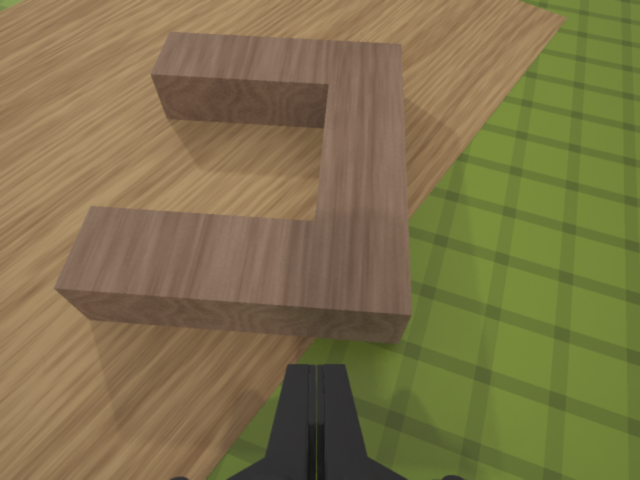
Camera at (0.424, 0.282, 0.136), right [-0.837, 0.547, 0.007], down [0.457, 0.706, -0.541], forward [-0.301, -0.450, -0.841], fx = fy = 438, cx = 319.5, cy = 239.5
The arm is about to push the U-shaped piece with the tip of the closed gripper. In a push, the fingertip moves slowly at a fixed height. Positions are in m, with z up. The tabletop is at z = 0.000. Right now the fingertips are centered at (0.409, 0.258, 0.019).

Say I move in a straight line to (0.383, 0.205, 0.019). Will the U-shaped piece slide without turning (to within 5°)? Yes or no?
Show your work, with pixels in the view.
The push goes from (316, 392) to (295, 211).
In the view, it goes mostly up.
The center of mass is at (289, 165). Projected to the push's height, it's at (288, 150).
The push's line passes through the center of mass.
Pushing up, through the center of mass, slides it with almost no turn.
Answer: Yes
